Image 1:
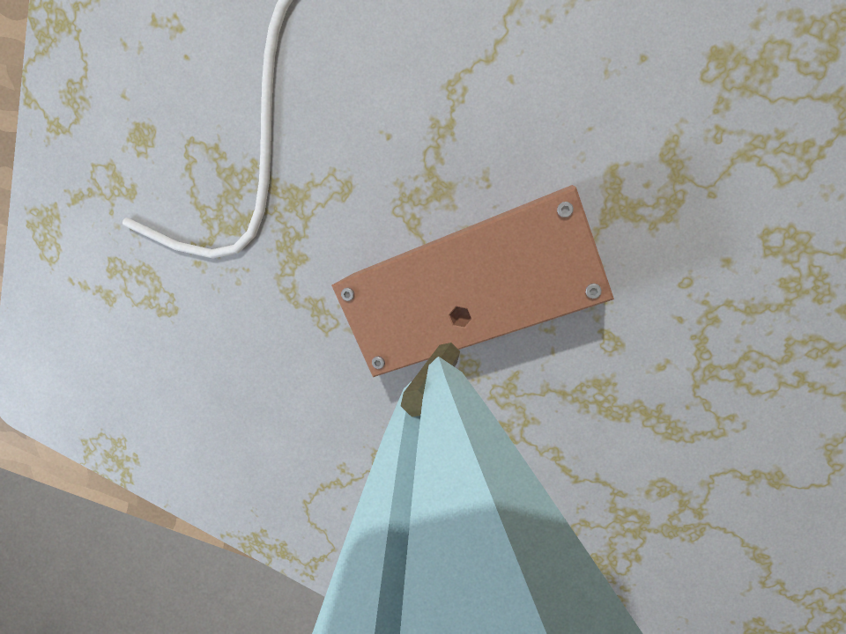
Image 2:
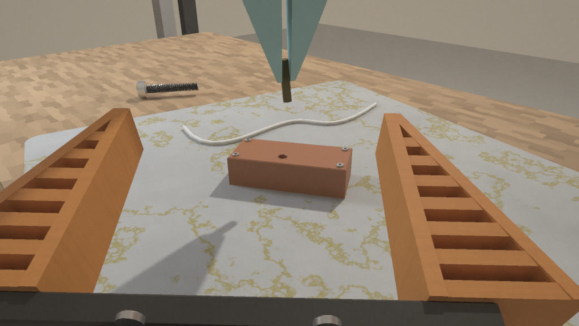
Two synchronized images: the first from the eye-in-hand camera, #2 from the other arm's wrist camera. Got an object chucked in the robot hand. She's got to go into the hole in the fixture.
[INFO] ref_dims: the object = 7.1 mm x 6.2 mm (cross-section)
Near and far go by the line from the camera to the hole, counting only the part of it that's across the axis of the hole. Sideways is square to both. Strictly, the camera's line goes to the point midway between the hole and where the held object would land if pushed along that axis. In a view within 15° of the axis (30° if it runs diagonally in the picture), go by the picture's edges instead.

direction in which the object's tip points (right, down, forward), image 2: [0.08, 0.89, 0.44]
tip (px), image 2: (287, 101)
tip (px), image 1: (448, 353)
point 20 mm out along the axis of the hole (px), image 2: (282, 133)
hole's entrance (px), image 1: (460, 317)
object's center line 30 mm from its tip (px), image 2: (283, 60)
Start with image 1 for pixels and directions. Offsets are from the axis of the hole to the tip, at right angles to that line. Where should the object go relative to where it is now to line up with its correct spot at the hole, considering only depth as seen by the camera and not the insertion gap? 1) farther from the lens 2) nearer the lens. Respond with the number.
1
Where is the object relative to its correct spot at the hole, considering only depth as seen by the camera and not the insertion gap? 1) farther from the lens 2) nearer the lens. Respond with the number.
2
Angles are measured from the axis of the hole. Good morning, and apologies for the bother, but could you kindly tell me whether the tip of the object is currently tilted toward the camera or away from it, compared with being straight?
Toward
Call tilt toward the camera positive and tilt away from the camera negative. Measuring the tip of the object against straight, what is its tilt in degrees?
+3°
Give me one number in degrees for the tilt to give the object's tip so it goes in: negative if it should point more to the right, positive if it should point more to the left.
+3°
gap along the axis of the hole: 45.8 mm
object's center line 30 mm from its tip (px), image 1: (416, 401)
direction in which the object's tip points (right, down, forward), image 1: [0.29, -0.30, 0.91]
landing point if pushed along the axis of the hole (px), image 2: (288, 156)
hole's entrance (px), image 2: (282, 156)
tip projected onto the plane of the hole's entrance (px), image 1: (470, 311)
